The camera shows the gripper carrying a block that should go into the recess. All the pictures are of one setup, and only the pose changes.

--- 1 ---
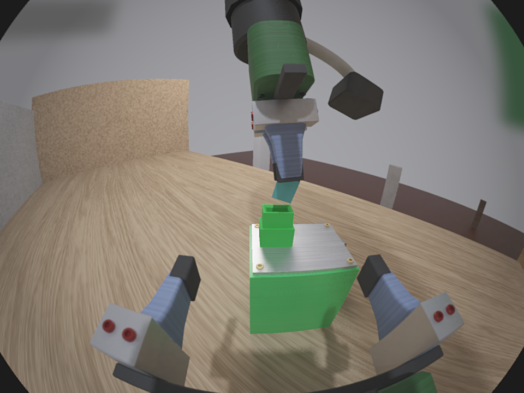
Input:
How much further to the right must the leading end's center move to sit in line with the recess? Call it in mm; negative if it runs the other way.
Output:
-2.6
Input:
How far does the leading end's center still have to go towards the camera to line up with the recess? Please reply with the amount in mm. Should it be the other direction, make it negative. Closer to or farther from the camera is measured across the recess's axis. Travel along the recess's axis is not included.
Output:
-3.7
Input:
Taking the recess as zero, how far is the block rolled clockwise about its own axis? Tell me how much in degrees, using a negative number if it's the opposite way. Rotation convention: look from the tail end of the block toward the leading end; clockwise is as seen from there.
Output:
15
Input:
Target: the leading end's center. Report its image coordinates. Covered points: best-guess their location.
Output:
(281, 198)
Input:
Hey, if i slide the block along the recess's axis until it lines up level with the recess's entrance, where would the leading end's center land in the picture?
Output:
(280, 210)

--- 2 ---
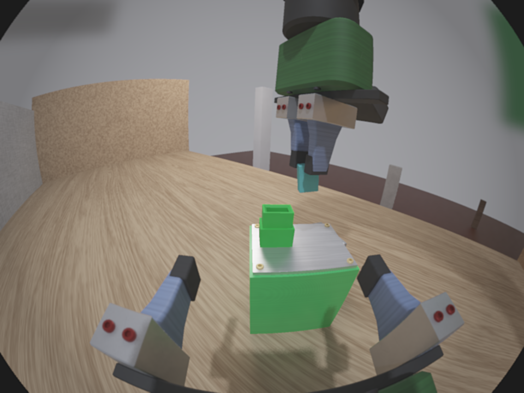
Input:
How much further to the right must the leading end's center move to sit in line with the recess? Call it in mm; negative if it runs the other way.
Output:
-24.0
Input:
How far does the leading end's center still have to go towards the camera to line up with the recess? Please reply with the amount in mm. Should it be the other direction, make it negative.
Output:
5.3
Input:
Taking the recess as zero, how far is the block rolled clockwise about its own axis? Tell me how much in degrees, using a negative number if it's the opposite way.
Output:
0
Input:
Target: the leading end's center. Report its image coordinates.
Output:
(307, 190)
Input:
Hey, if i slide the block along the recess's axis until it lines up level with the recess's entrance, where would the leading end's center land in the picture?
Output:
(305, 208)

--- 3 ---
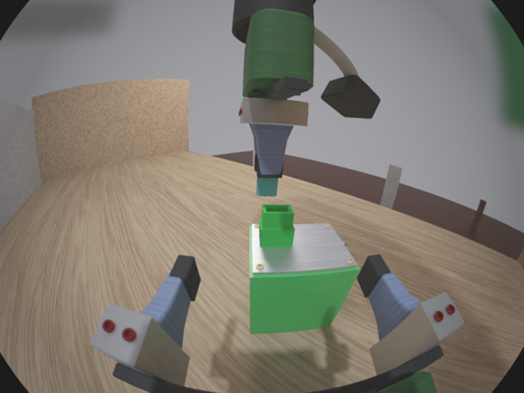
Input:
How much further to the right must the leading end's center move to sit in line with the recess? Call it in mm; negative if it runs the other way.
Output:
10.5
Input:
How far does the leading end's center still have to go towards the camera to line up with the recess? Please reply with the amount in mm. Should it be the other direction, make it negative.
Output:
-2.1
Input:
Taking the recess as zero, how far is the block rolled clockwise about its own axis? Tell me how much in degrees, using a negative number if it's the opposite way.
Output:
-1
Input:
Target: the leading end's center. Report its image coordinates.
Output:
(266, 195)
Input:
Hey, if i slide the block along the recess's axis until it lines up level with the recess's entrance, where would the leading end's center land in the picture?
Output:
(265, 208)

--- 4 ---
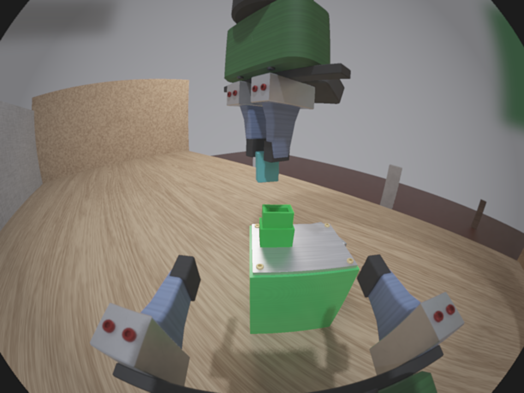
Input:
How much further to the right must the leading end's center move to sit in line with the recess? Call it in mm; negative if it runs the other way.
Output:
10.1
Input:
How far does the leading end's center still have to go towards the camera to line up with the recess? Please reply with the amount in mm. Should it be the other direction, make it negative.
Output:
-6.4
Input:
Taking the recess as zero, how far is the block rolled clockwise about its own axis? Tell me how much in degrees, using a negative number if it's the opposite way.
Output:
-10
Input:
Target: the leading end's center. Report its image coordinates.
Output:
(267, 181)
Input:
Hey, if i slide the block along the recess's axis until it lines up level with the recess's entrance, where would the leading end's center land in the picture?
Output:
(265, 211)
